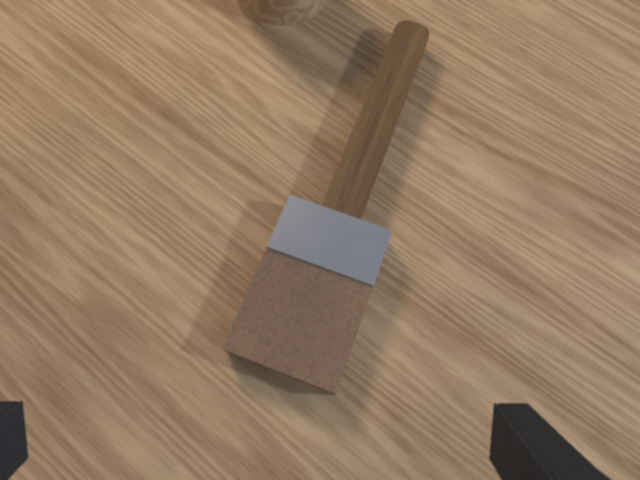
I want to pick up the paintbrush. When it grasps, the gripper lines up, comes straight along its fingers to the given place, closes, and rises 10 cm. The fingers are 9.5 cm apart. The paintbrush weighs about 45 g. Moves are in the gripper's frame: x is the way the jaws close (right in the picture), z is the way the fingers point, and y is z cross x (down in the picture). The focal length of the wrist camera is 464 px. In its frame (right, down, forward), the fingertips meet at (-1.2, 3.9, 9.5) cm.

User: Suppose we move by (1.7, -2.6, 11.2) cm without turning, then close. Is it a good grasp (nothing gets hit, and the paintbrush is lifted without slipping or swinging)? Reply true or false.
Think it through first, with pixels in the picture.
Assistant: Open fingertips: (218, 225) and (436, 228)
Their height above the table: 1.0 cm
Way in: clear.
The fingers overlap it by 0.7 cm from their tips.
Width at the pads: 5.2 cm
Once gripped, the pads press on it about 10° from head-on.
Weight: about 45 g
Center of mass: (341, 214)
The pads can hold that.
Answer: true

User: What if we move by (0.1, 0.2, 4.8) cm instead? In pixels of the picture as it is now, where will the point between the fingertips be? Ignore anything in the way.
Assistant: (279, 348)

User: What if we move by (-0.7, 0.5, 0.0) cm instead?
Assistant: (225, 451)

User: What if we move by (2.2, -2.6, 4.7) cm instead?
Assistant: (350, 257)

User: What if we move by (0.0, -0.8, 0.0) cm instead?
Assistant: (260, 394)
